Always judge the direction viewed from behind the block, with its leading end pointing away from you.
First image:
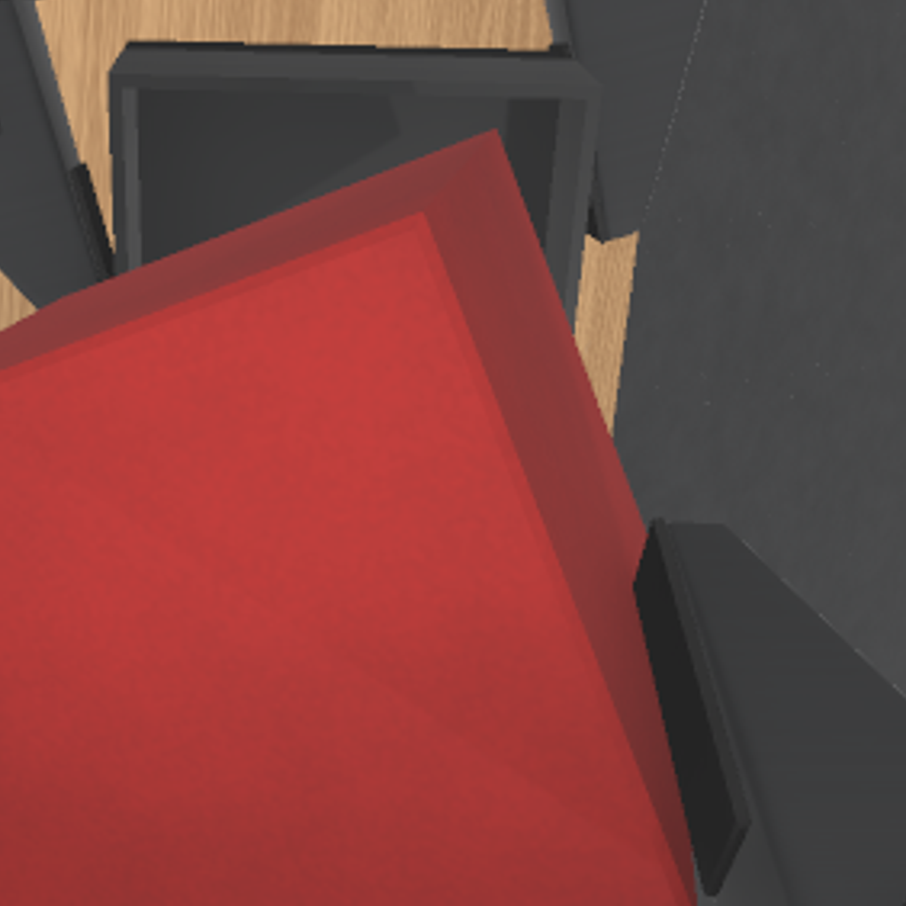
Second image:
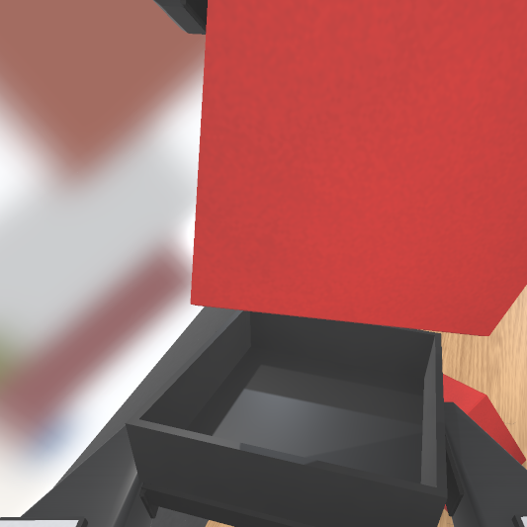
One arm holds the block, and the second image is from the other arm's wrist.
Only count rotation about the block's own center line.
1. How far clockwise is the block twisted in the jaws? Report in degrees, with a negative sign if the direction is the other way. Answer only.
-24
